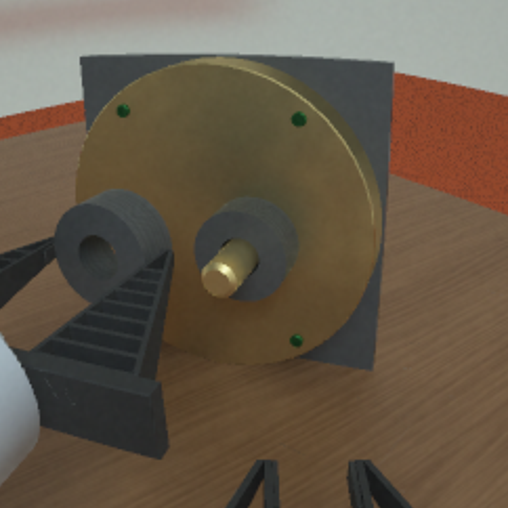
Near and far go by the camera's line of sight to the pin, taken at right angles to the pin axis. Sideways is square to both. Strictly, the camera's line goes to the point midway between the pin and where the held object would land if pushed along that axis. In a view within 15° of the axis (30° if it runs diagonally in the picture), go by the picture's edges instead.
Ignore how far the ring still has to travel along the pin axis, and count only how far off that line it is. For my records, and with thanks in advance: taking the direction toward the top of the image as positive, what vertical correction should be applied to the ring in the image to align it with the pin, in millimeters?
-34.8 mm
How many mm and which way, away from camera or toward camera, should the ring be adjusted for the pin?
10.3 mm toward the camera.
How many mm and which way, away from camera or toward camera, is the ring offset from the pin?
10.3 mm away from the camera.
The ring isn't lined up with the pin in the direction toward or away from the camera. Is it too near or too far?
Too far
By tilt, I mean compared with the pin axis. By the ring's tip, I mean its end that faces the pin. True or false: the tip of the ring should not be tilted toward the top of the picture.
False
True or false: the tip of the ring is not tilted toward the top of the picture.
True
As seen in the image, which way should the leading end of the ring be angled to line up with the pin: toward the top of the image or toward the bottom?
top
